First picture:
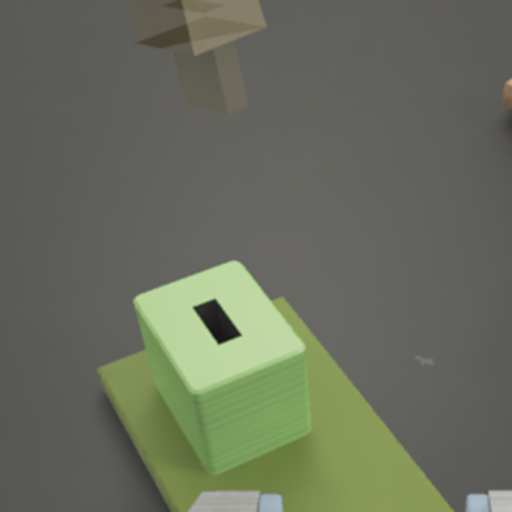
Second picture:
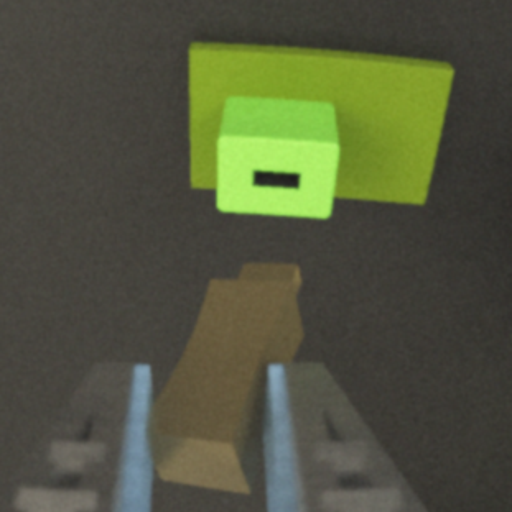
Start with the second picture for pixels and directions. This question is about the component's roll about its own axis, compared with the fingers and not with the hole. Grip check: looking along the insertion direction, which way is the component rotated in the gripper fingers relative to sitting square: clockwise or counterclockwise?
Counterclockwise

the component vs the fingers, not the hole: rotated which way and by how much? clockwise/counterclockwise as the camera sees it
counterclockwise, 15°

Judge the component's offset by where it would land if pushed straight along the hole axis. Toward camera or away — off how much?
4.3 mm toward the camera.

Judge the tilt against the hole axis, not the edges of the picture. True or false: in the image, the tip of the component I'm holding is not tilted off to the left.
True

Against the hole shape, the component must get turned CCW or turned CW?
CW
